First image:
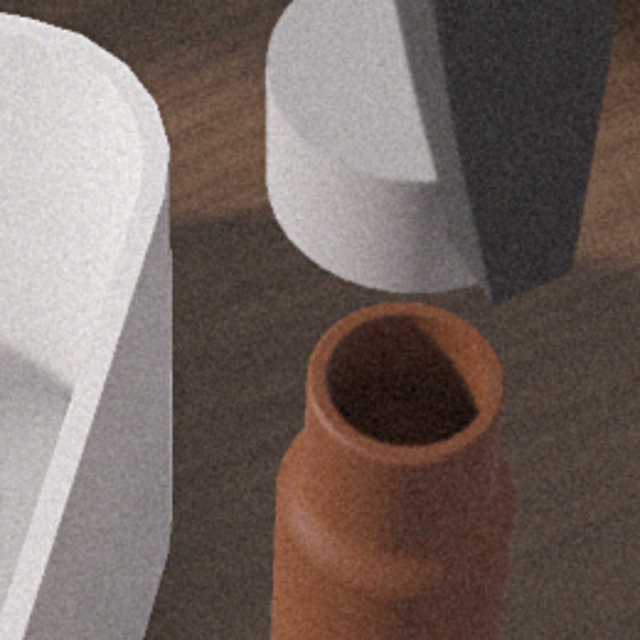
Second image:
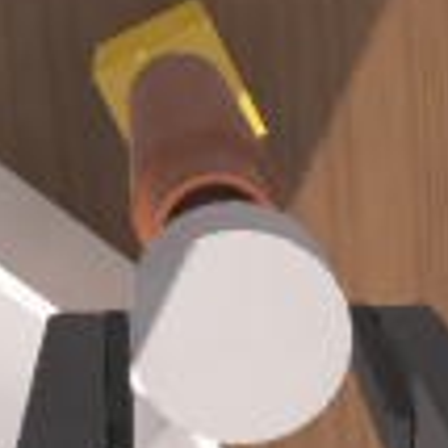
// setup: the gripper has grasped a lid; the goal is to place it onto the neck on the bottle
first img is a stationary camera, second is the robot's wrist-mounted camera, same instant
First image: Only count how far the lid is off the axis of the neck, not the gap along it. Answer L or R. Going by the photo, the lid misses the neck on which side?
L
